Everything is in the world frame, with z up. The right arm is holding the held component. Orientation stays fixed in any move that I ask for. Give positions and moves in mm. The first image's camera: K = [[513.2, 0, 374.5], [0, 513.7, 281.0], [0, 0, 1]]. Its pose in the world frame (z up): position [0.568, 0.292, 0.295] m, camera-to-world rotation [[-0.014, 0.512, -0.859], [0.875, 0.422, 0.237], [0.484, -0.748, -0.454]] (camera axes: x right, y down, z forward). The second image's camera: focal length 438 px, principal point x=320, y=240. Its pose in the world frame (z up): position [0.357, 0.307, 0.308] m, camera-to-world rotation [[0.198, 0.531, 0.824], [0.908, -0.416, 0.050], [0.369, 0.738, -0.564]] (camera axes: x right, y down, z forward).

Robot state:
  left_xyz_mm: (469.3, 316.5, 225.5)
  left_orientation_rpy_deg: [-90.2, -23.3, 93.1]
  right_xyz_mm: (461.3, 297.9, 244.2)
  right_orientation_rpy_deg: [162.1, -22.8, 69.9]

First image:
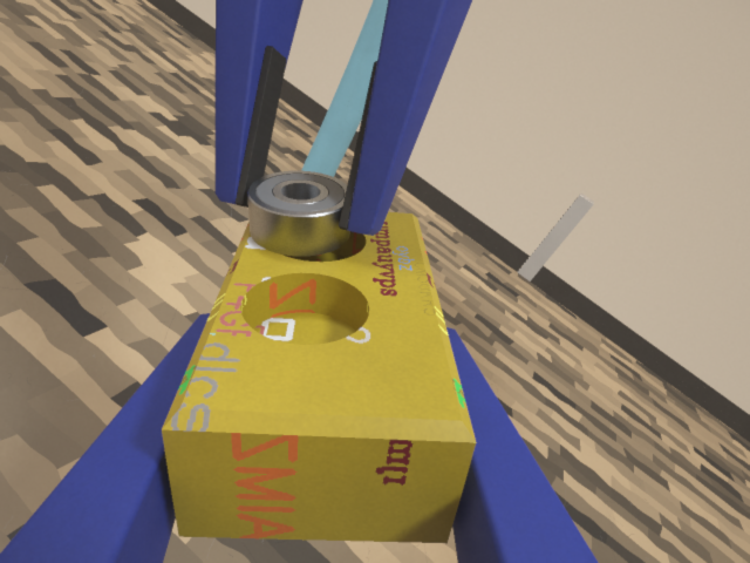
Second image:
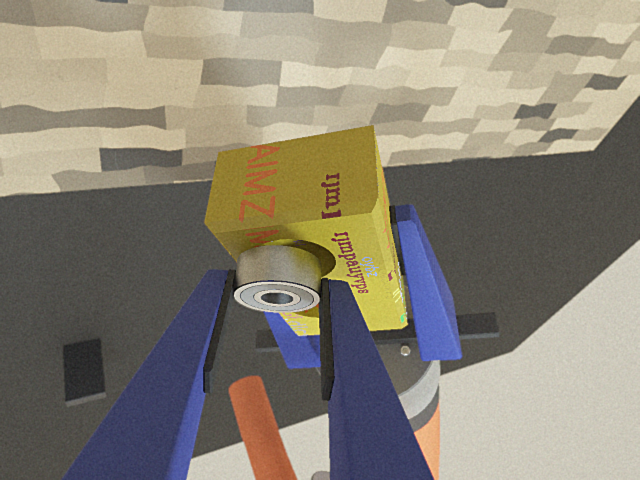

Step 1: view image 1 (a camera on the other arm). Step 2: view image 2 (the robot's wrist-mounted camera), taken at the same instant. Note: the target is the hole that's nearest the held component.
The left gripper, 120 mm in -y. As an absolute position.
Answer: (469.3, 196.5, 225.5)
